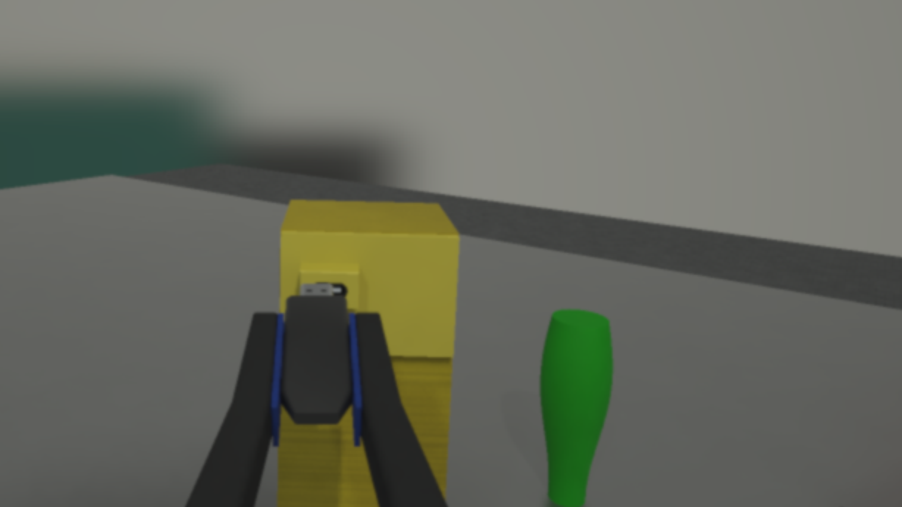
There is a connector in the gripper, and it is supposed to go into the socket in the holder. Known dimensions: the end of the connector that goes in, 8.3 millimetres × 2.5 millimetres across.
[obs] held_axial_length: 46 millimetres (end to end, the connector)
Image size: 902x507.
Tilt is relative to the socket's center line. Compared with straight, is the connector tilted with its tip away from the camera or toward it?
It's tilted with its tip toward the camera.
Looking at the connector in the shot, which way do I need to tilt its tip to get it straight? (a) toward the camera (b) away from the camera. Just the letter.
b
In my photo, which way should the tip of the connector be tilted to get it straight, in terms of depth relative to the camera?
Away from the camera
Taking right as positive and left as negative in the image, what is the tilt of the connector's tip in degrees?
-3°
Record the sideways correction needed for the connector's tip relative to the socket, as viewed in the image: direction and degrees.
Right, 3°
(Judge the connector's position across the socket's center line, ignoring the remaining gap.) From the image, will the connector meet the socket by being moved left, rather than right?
No
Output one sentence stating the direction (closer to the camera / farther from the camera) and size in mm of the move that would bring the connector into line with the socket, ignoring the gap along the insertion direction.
Move it 7.4 mm farther from the camera.
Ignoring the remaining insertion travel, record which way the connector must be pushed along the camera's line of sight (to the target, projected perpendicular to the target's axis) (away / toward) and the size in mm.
Away, 7.4 mm
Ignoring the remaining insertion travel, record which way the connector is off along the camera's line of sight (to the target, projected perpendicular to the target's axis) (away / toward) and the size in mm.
Toward, 7.4 mm
